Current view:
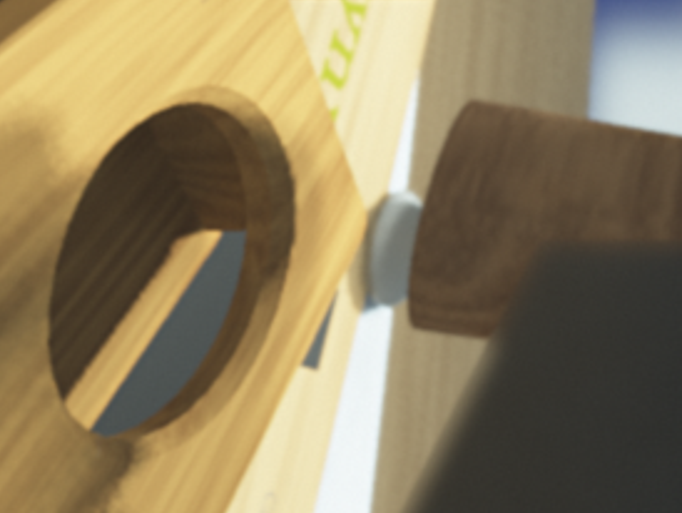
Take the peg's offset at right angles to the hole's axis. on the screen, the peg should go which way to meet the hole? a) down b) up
a
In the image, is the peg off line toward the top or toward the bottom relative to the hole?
Toward the top
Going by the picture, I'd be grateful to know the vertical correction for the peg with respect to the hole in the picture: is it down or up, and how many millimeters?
Down, 6 mm
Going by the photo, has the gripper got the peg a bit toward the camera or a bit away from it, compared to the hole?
A bit away from the camera, 17 mm.
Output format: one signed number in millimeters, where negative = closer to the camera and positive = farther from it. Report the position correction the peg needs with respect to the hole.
-17
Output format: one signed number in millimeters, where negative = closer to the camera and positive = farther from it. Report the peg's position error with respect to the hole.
17
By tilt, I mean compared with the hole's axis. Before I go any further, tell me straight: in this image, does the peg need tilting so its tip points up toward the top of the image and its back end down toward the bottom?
No
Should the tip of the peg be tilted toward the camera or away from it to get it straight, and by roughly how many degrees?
Away from the camera, 8°
